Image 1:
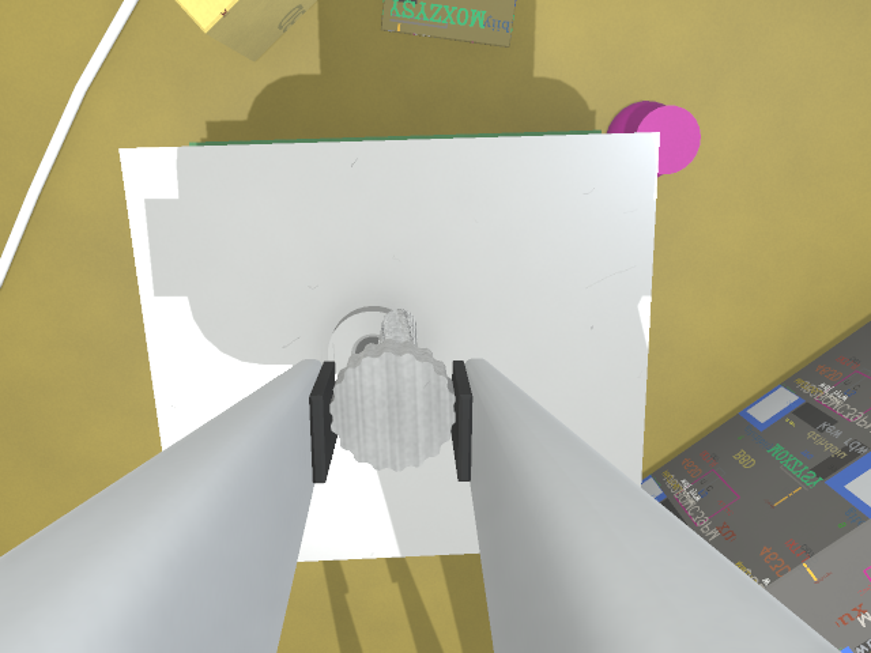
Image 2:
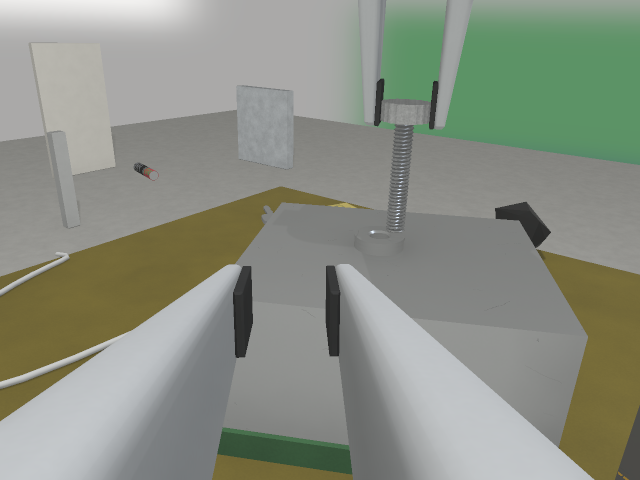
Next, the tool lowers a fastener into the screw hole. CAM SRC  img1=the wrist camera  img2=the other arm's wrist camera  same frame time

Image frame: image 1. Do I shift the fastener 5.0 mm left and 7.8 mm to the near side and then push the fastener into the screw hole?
Not yet. That move goes the wrong way. Move the fastener 5.0 mm left and 7.8 mm to the far side. Then push it straight in.
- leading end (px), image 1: (399, 325)
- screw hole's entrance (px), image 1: (373, 355)
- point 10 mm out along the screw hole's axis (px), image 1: (370, 368)
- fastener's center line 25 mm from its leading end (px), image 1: (396, 358)
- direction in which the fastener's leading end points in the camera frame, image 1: [-0.04, -0.25, 0.97]
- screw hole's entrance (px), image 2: (379, 234)
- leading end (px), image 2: (395, 229)
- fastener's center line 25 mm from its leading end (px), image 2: (400, 172)
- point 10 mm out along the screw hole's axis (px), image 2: (381, 211)
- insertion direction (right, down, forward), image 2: [-0.03, 0.92, 0.38]
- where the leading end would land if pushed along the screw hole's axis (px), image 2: (395, 230)
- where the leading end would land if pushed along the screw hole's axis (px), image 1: (399, 325)
